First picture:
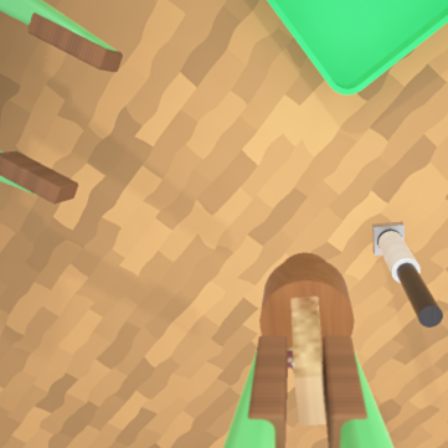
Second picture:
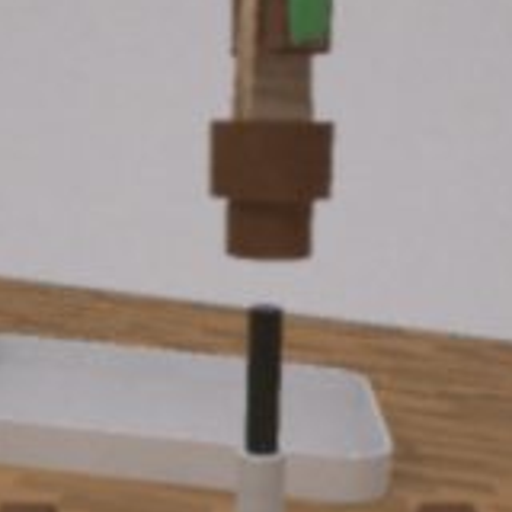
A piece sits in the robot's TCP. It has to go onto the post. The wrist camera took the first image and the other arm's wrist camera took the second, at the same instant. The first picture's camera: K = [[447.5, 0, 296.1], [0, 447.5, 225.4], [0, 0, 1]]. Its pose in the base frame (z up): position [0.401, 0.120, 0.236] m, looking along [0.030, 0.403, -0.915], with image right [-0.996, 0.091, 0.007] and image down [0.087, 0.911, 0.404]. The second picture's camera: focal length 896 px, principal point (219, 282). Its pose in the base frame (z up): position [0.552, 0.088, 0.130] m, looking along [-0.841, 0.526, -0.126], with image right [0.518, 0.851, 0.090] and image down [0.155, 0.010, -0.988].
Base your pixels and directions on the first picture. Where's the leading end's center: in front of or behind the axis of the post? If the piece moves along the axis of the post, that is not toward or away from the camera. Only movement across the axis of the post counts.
In front
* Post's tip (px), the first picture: (430, 316)
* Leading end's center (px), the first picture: (304, 277)
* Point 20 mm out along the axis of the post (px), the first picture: (447, 347)
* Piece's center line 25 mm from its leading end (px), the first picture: (306, 319)
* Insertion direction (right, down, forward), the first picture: [0.00, -0.33, 0.94]
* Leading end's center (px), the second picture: (268, 255)
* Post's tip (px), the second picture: (266, 307)
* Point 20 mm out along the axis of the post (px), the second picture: (268, 233)
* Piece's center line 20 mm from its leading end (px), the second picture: (271, 155)
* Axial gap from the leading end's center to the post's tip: 21.8 mm
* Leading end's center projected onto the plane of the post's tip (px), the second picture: (264, 359)
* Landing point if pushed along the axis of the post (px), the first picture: (303, 251)
